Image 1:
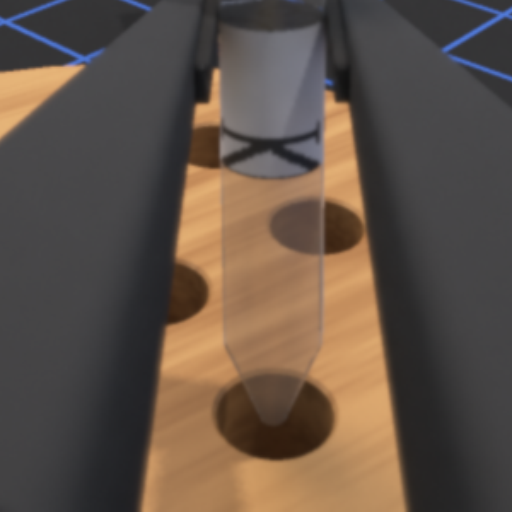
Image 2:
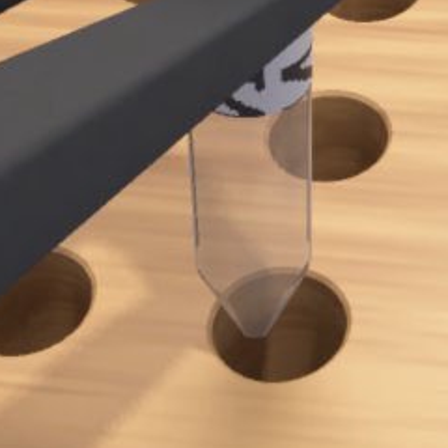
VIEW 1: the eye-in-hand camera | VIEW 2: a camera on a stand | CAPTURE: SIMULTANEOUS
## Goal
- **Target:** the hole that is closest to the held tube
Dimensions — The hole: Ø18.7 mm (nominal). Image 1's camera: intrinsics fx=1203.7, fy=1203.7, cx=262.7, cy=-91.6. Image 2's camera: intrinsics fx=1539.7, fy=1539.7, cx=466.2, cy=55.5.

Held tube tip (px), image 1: (273, 417)
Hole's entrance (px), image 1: (275, 411)
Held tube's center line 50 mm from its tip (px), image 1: (272, 113)
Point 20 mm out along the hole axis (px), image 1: (278, 306)
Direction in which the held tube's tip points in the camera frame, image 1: [0.00, 0.98, 0.22]
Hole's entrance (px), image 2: (279, 323)
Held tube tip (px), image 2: (255, 327)
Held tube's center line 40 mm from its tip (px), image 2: (248, 99)
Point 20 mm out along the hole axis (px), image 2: (265, 228)
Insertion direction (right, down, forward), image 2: [0.00, 0.73, 0.68]
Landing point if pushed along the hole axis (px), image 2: (257, 337)
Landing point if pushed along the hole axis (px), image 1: (273, 429)
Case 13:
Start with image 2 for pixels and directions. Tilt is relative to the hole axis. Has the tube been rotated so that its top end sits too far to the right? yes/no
yes
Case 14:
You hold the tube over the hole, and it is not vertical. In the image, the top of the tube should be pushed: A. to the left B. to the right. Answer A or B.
A
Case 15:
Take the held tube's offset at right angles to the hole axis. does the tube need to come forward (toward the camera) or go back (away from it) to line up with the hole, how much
back, 1.9 mm
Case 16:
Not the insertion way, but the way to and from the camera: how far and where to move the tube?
1.9 mm farther from the camera
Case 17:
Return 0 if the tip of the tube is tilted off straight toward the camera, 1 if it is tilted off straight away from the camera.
0
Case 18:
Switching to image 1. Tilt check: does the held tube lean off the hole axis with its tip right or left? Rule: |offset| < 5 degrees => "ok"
ok
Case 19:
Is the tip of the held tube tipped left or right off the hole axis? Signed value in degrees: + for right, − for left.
1
